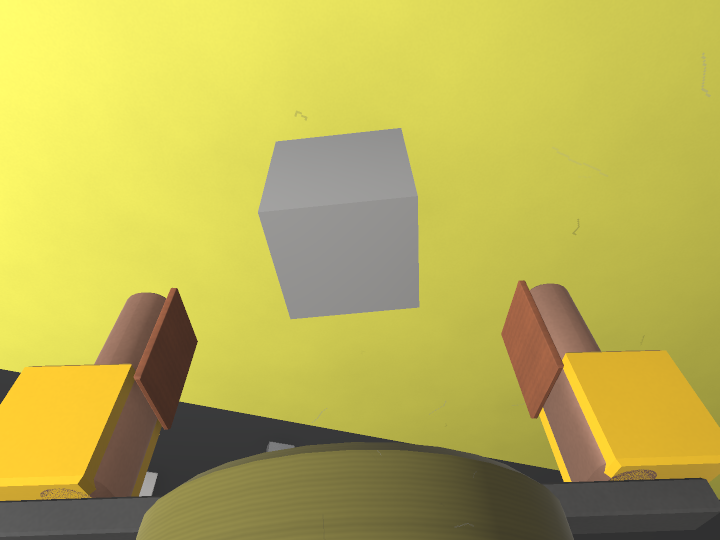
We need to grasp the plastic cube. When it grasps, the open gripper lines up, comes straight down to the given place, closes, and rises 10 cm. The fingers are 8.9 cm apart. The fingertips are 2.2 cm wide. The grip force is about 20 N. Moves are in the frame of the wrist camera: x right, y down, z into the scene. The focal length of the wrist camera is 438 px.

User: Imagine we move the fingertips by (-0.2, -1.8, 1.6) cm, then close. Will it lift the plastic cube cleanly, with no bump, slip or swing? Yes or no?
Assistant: Yes

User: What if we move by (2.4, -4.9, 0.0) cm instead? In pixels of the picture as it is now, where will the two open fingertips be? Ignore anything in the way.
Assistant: (275, 138) and (594, 134)

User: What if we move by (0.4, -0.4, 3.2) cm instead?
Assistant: (235, 293) and (488, 288)
